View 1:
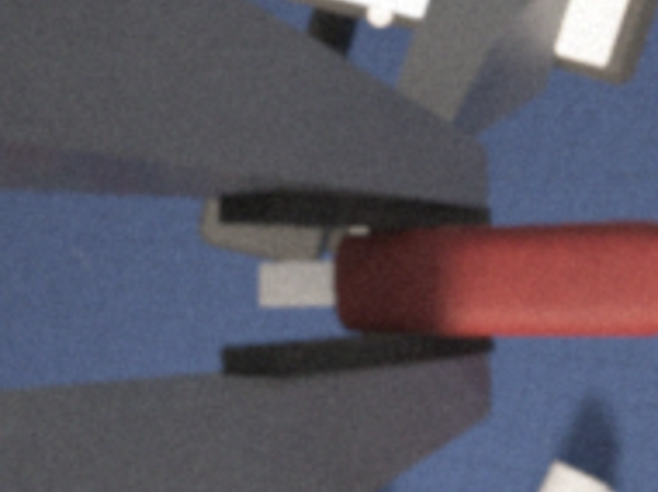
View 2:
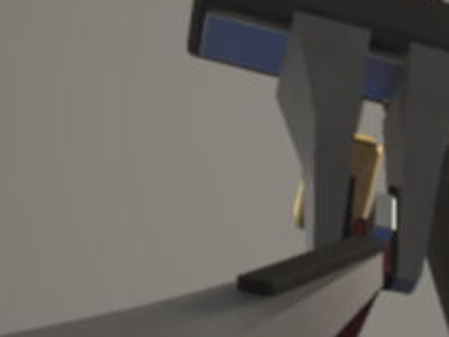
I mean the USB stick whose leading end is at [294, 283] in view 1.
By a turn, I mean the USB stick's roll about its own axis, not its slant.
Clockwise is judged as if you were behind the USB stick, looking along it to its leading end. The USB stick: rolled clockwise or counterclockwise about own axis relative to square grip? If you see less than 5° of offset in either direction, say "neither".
neither
